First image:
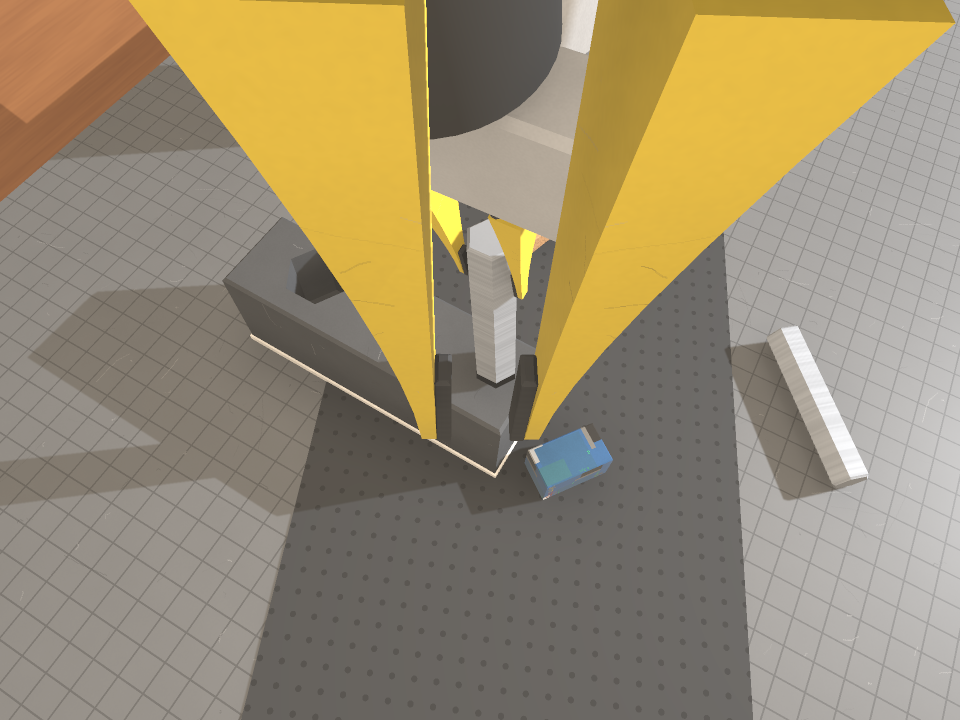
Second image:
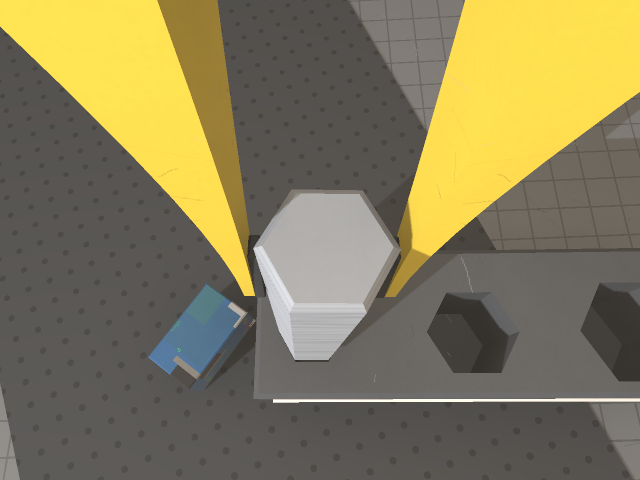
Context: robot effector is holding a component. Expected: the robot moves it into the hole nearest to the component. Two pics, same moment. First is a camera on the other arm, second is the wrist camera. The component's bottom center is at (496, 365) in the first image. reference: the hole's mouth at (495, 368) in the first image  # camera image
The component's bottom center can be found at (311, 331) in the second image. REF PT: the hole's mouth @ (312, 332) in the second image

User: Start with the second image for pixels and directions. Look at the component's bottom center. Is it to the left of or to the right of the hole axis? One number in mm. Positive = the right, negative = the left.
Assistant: 0
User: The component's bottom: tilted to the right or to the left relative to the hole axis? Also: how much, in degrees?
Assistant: left, 5°
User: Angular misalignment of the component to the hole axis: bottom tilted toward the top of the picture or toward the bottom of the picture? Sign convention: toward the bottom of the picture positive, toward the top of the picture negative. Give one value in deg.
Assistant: -1
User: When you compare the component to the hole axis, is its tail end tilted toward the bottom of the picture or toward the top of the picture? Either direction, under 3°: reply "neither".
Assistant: neither
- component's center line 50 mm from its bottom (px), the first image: (494, 309)
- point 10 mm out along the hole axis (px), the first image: (496, 359)
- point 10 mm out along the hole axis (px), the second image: (310, 328)
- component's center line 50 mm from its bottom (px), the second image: (316, 305)
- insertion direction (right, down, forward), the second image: [0.04, 0.32, 0.95]
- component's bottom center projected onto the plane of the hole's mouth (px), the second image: (312, 333)
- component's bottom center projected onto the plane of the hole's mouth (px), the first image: (495, 368)
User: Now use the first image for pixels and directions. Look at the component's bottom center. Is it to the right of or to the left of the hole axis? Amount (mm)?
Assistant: 0 mm
